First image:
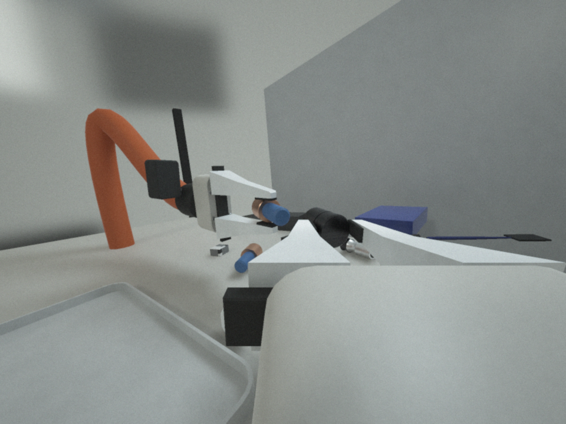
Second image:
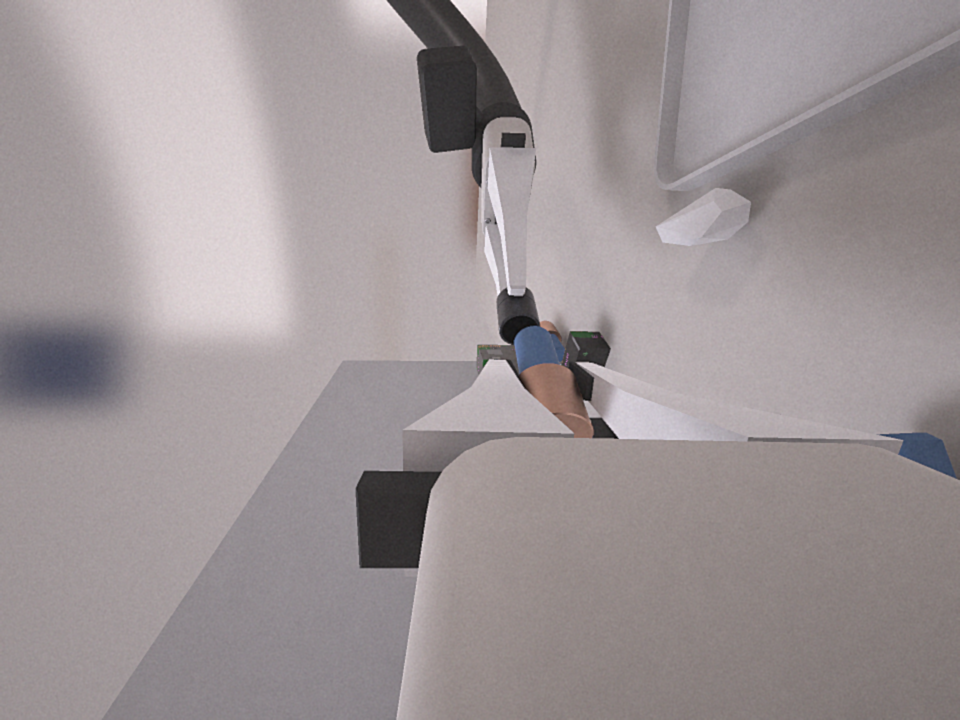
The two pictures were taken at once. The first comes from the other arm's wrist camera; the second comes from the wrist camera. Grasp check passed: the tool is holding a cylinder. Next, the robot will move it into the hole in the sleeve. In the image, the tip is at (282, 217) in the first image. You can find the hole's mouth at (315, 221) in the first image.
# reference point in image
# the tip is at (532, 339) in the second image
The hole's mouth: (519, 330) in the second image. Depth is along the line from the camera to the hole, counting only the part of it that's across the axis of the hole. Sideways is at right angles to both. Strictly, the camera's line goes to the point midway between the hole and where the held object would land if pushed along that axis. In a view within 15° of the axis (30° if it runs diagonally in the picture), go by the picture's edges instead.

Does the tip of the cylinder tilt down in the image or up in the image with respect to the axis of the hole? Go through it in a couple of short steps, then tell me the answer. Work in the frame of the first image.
Tip at (282, 217)
50 mm back along its center line: (265, 208)
If it were straight, that would be at (268, 208)
The difference has a component of 1.8 px down in the image
At about 0.87 px/mm, that's 1.8 / 0.87 = 2.1 mm
Its back end leans asin(2.1 / 50) = 2° that way, so its tip points up in the image
So: up
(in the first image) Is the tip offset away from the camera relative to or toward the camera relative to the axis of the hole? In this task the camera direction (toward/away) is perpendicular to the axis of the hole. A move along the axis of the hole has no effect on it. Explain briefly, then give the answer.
The first image: tip at (282, 217), hole at (315, 221)
The second image: tip at (532, 339), hole at (519, 330)
Let g be the gap along the axis, d the offset away from the first image's camera, and s the offset downward in the first image
s ≈ 10.5 mm
In the first image it looks 28.9 mm out along the axis: 0.52 g - 0.85 d + 0.05 s = 28.9
In the second image it looks 5.2 mm out along the axis: 0.63 g + 0.73 d - 0.24 s = 5.2
Solving: g = 29.8 mm, d = -15.1 mm
So: toward
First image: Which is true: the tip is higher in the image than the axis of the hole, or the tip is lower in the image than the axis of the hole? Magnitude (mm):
lower, 10.5 mm
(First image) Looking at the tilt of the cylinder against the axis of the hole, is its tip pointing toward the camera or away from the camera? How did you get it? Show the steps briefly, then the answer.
Tip at (282, 217)
50 mm back along its center line: (265, 208)
If it were straight, that would be at (268, 208)
The difference has a component of 2.7 px toward the camera
At about 0.83 px/mm, that's 2.7 / 0.83 = 3.3 mm
Its back end leans asin(3.3 / 50) = 4° that way, so its tip points away from the camera
So: away
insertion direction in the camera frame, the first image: [0.32, 0.20, -0.92]
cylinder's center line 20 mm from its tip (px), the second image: (538, 365)
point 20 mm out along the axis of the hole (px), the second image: (523, 353)
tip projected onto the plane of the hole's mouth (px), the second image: (525, 303)
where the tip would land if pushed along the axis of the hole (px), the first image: (294, 225)
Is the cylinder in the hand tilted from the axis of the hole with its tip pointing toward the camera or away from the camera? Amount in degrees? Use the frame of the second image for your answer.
away, 4°
